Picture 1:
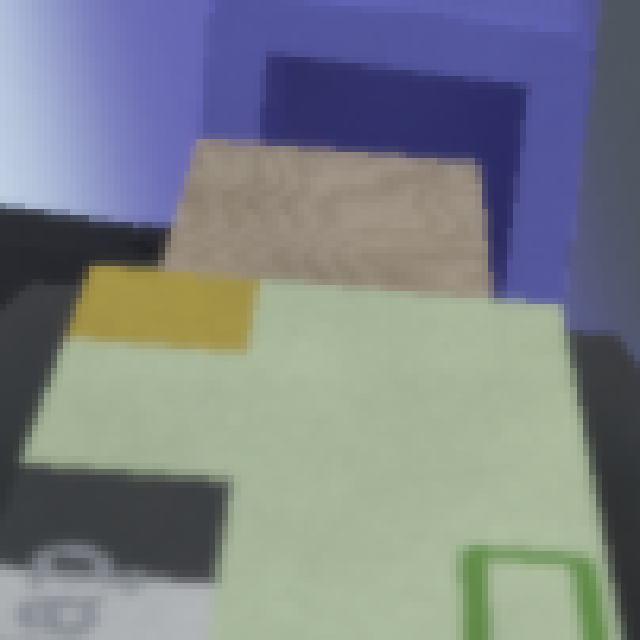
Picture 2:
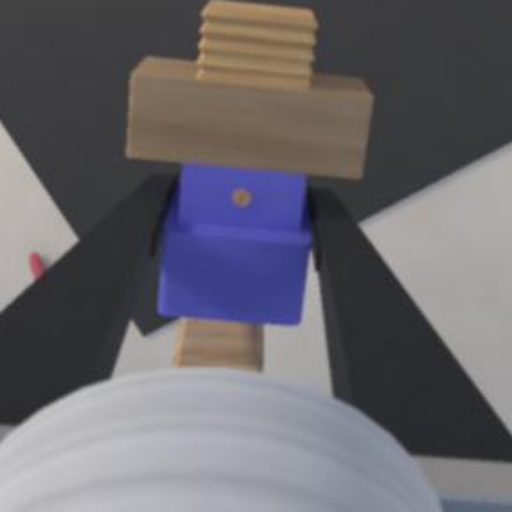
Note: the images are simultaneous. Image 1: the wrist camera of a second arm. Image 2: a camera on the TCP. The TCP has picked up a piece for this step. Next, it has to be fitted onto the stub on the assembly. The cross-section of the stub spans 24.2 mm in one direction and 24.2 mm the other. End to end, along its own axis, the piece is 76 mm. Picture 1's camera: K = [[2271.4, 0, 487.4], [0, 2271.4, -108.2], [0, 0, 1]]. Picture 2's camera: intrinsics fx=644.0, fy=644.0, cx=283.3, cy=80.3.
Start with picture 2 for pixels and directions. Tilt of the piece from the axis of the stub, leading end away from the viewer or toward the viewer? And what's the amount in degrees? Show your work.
Leading end at (233, 282)
50 mm back along its center line: (251, 107)
If it were straight, that would be at (238, 113)
The difference has a component of 7.3 px away from the viewer
At about 1.49 px/mm, that's 7.3 / 1.49 = 4.9 mm
Its rear end leans asin(4.9 / 50) = 6° that way, so its leading end points toward the viewer
Answer: 6° toward
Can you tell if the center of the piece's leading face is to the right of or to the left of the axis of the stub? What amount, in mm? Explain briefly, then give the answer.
Leading end at (233, 282), stub at (220, 338)
Gap along the axis ≈ 14.6 mm
Pushed straight on, it lands at (232, 326)
Its miss has a component of 11.4 px to the right
Scale that way ≈ 3.61 px/mm
Offset = 11.4 / 3.61 = 3.2 mm
Answer: 3.2 mm right
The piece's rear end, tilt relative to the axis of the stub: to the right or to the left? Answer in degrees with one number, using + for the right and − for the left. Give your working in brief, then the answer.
Leading end at (233, 282)
50 mm back along its center line: (251, 107)
If it were straight, that would be at (238, 113)
The difference has a component of 13.0 px to the right
At about 3.97 px/mm, that's 13.0 / 3.97 = 3.3 mm
Its rear end leans asin(3.3 / 50) = 4° that way, so its leading end points to the left
Answer: 4
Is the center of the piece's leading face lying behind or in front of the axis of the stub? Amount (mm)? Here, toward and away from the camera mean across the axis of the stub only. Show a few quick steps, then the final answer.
Picture 2: leading end at (233, 282), stub at (220, 338)
Picture 1: leading end at (384, 191), stub at (326, 274)
Let g be the gap along the axis, d the offset away from picture 2's camera, and s the offset to the right in picture 2
s ≈ 3.2 mm
In picture 2 it looks 14.0 mm out along the axis: 0.75 g + 0.66 d - 0.01 s = 14.0
In picture 1 it looks 4.8 mm across the axis (right is positive): 1.0 d + 0.06 s = 4.8
Solving: g = 14.7 mm, d = 4.6 mm
Answer: 4.6 mm behind
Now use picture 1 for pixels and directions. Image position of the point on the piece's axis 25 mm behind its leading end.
(411, 99)
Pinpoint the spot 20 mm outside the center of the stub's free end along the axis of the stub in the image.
(332, 196)
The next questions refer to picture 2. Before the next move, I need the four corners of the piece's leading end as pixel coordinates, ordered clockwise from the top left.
(176, 245), (295, 255), (301, 328), (156, 315)
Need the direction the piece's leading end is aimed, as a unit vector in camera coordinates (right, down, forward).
[-0.11, 0.97, 0.23]
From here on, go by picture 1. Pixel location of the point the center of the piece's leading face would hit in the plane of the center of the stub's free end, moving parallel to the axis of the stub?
(383, 247)
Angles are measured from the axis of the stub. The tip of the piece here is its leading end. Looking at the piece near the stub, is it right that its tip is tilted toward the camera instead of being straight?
No
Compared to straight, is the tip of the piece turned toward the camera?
No
